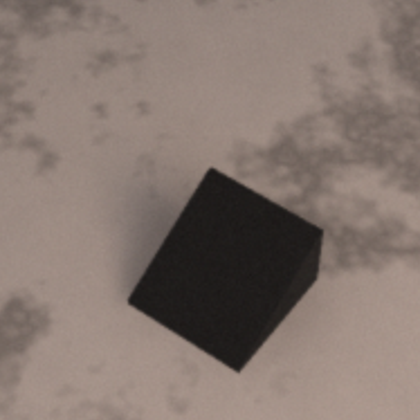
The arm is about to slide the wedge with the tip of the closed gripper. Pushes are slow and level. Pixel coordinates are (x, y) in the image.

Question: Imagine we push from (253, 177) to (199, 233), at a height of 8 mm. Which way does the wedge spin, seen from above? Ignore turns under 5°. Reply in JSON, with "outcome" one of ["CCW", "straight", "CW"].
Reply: {"outcome": "CCW"}
